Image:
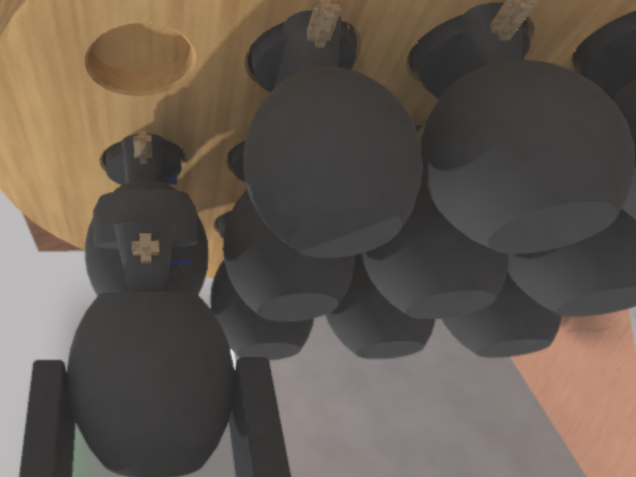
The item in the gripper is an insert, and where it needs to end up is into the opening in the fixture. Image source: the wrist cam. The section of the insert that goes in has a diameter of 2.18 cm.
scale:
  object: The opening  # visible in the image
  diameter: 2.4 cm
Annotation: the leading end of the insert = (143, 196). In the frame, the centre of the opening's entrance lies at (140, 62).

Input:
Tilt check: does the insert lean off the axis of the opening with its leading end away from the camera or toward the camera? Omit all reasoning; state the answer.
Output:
toward
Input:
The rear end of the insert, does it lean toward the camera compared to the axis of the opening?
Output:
no
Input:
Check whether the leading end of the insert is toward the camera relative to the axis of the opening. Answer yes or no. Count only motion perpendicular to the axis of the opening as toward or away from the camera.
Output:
no
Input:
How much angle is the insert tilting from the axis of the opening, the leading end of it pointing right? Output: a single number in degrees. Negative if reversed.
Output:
0
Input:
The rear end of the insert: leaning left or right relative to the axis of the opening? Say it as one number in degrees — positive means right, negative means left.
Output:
0
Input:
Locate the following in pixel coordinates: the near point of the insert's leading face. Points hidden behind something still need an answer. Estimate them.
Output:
(143, 188)
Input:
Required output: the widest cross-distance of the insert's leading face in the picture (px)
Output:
89
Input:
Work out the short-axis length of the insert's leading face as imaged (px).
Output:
15
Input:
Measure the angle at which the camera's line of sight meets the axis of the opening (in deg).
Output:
50
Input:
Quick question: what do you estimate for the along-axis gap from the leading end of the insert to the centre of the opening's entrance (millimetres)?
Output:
30
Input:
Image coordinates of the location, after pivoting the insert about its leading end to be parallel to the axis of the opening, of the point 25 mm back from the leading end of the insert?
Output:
(147, 314)
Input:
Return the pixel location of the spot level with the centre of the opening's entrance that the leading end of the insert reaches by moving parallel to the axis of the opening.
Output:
(140, 87)
